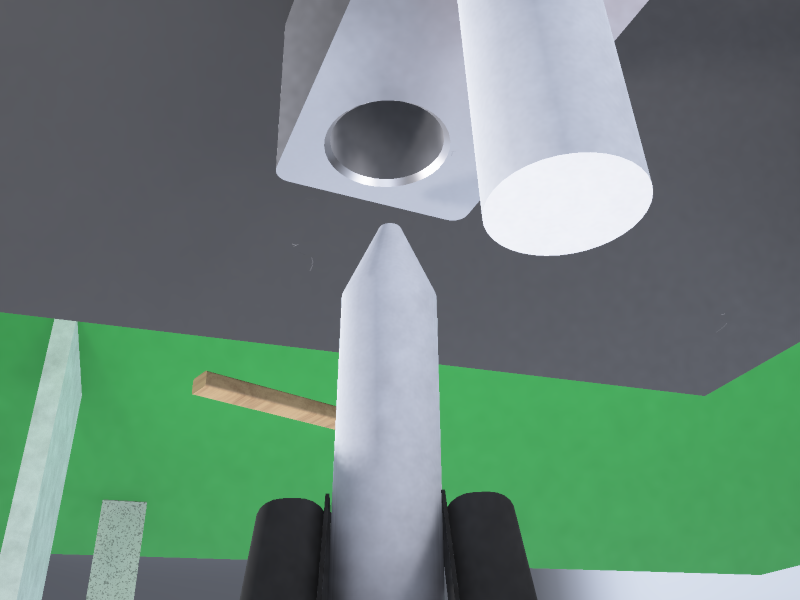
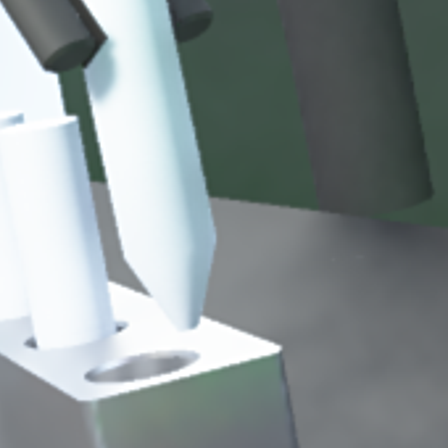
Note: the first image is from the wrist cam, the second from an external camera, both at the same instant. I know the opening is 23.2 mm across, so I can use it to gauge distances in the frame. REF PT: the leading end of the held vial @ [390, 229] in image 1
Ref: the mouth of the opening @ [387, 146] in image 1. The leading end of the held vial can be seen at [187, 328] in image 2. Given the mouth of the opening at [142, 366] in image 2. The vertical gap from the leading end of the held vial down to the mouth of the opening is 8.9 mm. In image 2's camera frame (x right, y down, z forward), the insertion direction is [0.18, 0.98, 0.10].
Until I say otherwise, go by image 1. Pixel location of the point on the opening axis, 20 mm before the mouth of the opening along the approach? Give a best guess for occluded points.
[390, 226]

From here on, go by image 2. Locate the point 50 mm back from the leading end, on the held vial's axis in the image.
[137, 93]

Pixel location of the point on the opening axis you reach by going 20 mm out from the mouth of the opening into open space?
[125, 275]

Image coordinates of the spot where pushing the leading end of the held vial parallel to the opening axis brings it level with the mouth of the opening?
[195, 369]

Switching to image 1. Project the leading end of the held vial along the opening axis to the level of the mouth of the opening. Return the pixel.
[388, 197]

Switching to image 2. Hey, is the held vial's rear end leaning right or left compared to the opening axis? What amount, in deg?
Left, 1.7°

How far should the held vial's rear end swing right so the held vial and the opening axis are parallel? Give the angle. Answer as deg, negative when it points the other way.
+1.7

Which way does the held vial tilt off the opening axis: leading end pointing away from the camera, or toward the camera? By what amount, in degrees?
Away, 1.4°

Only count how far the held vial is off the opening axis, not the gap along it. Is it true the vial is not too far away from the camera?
Yes
